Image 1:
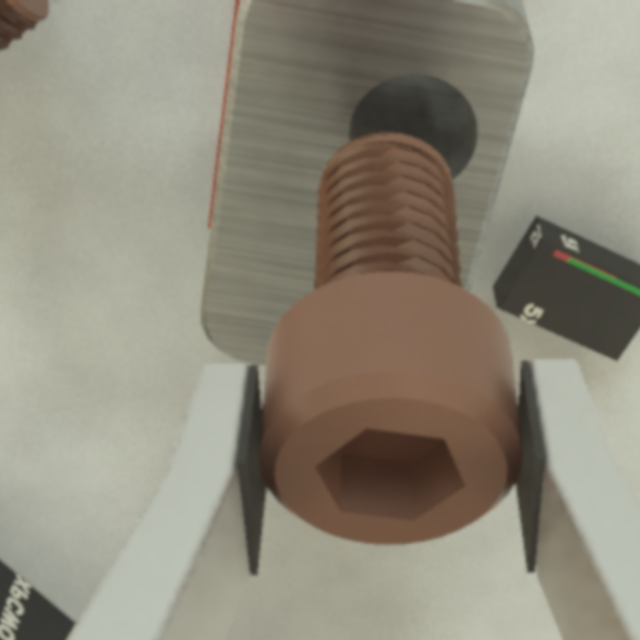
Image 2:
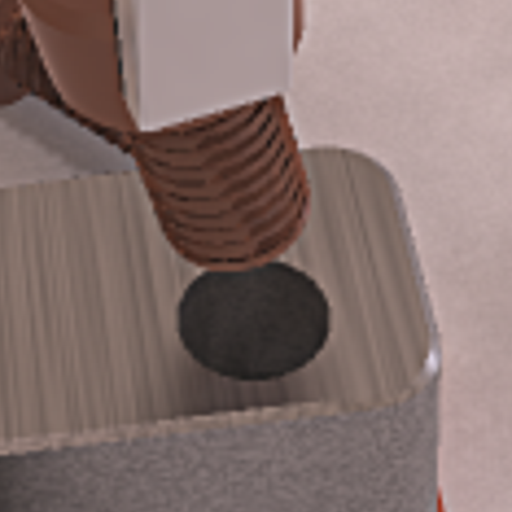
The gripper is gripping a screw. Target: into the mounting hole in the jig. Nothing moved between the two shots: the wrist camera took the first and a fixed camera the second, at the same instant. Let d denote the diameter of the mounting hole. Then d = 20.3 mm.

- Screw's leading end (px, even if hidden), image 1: (386, 185)
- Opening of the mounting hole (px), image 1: (413, 135)
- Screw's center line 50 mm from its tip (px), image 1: (390, 446)
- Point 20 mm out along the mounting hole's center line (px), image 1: (416, 196)
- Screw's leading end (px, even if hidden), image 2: (236, 212)
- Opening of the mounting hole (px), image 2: (253, 317)
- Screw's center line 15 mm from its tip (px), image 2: (212, 140)
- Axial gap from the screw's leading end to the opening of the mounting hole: 17 mm
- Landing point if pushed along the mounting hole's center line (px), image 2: (242, 293)
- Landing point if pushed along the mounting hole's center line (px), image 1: (385, 135)

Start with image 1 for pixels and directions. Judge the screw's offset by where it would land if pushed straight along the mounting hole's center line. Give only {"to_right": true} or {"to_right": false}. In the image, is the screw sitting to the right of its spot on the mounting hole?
{"to_right": false}

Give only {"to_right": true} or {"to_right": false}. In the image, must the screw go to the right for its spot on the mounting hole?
{"to_right": true}

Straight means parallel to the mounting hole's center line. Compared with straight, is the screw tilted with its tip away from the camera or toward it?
It's tilted with its tip toward the camera.
